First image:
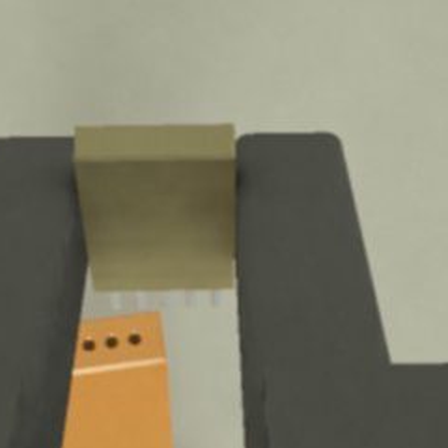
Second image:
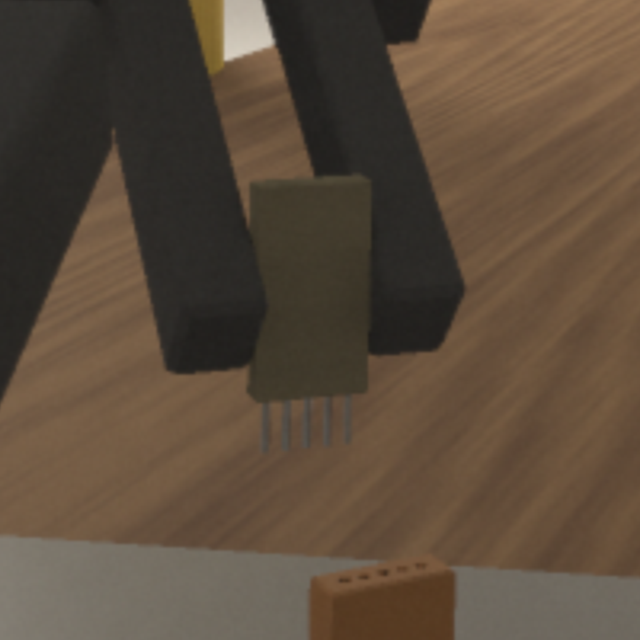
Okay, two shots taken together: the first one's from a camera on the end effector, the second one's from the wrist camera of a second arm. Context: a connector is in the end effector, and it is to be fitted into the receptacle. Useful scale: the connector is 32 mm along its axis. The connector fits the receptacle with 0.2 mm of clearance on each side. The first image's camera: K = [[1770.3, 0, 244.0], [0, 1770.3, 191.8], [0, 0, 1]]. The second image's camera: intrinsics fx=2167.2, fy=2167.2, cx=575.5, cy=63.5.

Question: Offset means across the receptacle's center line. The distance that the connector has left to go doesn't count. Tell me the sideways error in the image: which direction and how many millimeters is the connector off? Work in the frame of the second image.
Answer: Left, 9.4 mm

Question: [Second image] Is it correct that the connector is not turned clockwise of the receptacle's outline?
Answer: No

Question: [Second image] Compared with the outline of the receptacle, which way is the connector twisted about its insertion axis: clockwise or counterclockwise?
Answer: It's twisted clockwise.

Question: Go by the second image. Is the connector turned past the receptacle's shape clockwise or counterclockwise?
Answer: clockwise
